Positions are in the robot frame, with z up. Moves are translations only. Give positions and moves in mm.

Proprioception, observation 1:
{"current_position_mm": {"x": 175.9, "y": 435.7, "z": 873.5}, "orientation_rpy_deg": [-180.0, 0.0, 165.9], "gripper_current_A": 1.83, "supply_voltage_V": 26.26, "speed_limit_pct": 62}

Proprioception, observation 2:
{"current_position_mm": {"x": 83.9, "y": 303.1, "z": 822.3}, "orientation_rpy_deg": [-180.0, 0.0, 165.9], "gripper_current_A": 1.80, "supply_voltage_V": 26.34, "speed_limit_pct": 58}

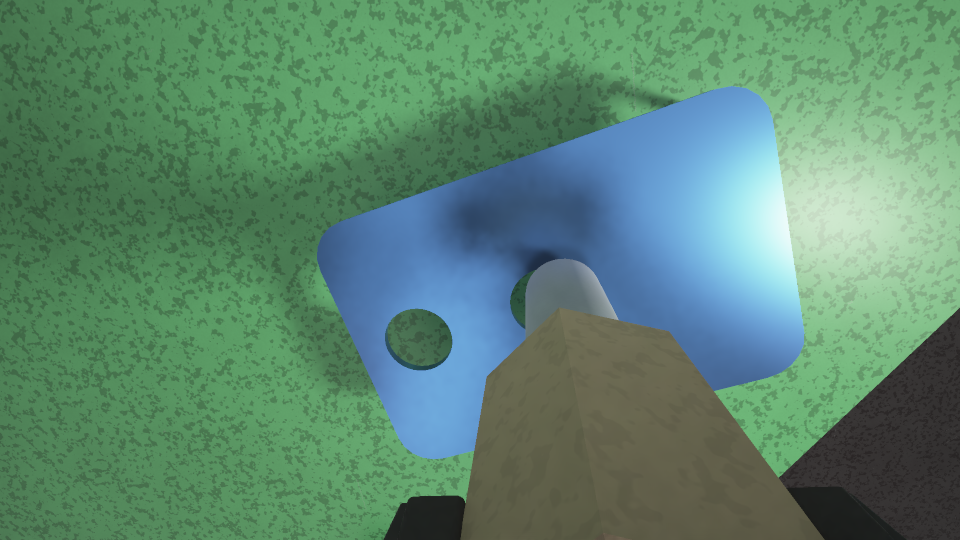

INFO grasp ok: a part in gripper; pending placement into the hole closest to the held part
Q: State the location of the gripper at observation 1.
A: {"x": 175.9, "y": 435.7, "z": 873.5}

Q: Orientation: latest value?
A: [-180.0, 0.0, 165.9]

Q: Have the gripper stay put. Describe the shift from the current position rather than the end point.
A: {"x": 0.0, "y": 0.0, "z": 0.0}
